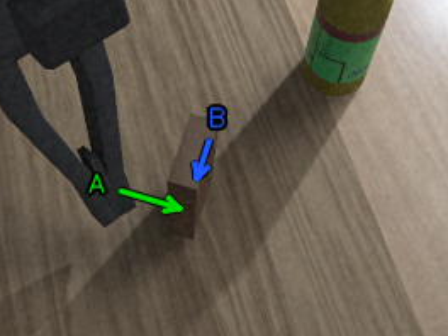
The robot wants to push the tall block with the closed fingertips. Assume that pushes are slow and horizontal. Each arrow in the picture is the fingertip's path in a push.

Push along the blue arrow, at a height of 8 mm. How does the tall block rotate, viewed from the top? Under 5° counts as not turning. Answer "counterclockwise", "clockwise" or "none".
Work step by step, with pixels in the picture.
The push goes from [209, 140] to [197, 178].
In the picture, it goes mostly down.
The center of mass is at [191, 179]. Projected to the push's height, it's at [190, 198].
The push's line passes through the center of mass.
Pushing down, through the center of mass, slides it with almost no turn.
Answer: none
